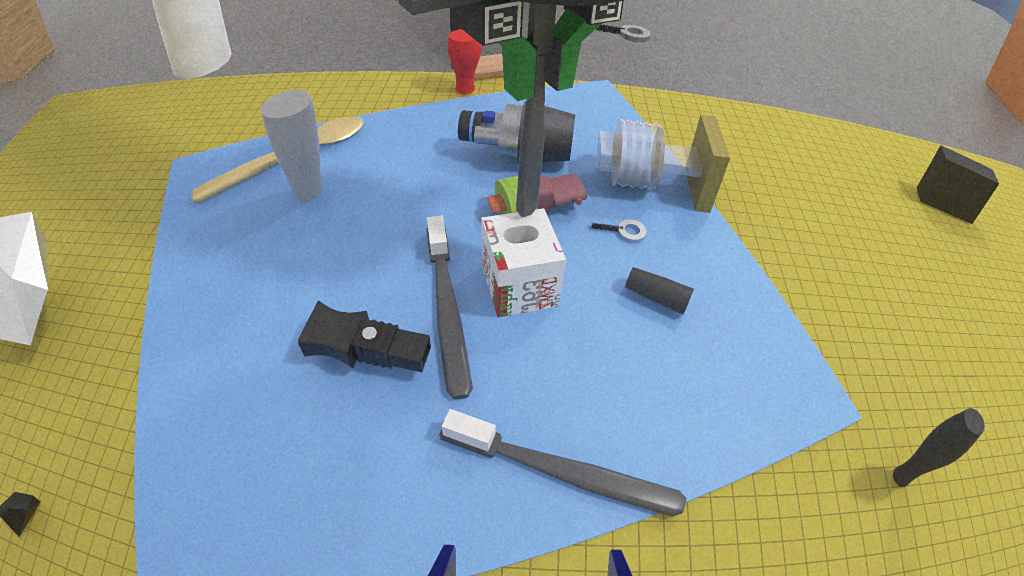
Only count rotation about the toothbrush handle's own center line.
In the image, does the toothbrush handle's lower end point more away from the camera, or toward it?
away

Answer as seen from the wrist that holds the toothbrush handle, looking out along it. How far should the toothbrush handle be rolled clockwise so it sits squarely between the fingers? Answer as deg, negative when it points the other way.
6
